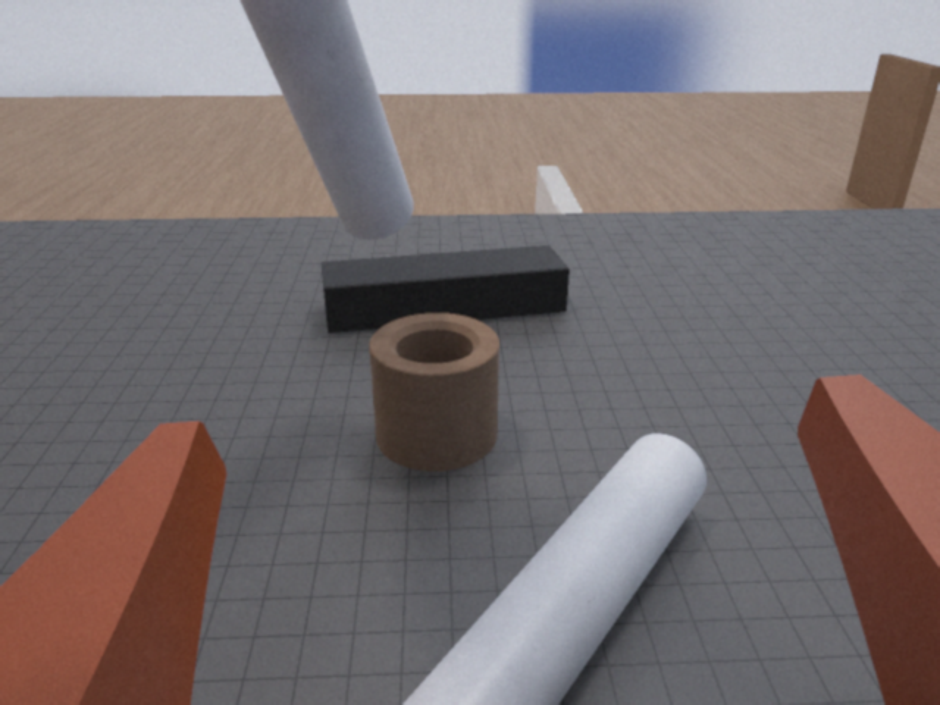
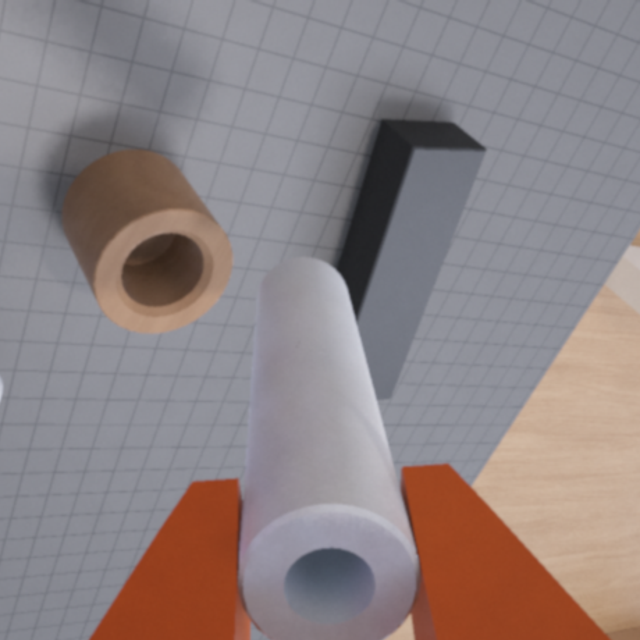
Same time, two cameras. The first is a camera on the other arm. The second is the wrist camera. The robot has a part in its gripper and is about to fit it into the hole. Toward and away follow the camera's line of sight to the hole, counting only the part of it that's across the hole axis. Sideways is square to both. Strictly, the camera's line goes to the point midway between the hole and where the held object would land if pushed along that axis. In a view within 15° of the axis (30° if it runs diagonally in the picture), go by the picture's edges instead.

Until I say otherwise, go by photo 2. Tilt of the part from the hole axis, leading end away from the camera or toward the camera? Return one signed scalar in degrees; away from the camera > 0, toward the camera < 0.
+29

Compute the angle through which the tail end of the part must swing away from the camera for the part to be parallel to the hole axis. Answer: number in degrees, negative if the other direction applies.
+29

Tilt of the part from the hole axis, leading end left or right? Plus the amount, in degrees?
right, 11°

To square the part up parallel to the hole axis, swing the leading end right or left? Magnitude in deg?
left, 11°
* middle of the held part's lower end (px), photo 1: [377, 210]
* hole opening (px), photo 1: [434, 341]
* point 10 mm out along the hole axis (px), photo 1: [433, 311]
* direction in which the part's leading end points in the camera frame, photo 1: [0.16, 0.51, 0.84]
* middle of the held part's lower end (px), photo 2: [302, 302]
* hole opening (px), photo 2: [165, 274]
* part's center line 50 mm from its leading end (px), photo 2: [309, 377]
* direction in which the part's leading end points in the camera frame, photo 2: [0.00, -0.41, 0.91]
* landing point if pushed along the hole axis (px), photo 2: [248, 230]
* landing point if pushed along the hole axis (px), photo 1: [383, 314]

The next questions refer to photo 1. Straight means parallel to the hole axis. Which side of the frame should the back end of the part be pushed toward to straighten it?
Right

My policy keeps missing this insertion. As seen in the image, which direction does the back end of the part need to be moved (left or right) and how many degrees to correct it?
Right, 12 degrees

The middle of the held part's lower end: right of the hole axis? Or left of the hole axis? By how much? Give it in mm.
left, 15.6 mm
